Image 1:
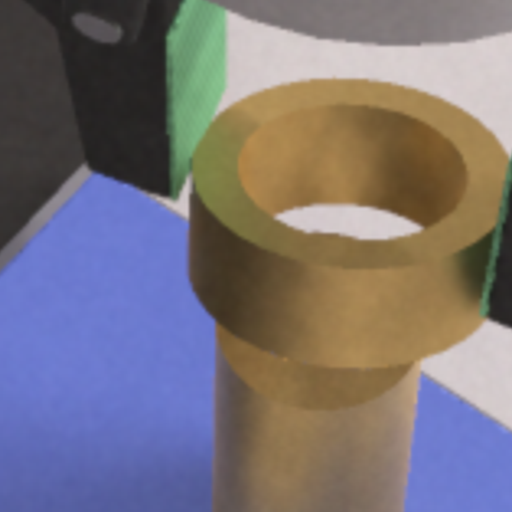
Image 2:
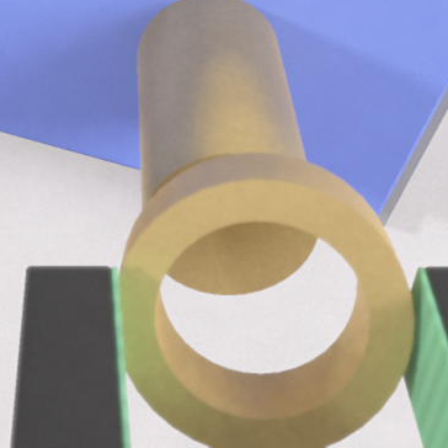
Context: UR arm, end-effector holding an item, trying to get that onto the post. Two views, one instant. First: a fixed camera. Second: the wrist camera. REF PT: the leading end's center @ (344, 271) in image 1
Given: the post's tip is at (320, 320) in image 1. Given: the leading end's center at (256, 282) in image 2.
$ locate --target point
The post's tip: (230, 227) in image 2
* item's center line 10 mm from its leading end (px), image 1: (351, 187)
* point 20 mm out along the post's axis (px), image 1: (328, 204)
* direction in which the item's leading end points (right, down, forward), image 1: [-0.04, 0.68, 0.74]
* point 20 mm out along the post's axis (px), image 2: (245, 335)
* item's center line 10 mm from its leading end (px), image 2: (259, 314)
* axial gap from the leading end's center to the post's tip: 10 mm
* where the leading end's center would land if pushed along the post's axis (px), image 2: (248, 229)
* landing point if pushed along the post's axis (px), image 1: (339, 329)
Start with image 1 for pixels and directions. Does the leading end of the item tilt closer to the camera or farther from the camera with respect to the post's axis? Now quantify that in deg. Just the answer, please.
closer, 19.1°
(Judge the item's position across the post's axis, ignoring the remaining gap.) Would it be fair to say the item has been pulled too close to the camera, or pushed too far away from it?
pulled
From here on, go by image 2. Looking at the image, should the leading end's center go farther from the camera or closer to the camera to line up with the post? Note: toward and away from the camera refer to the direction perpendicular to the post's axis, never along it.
closer
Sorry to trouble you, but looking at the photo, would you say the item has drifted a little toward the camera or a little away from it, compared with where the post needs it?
away
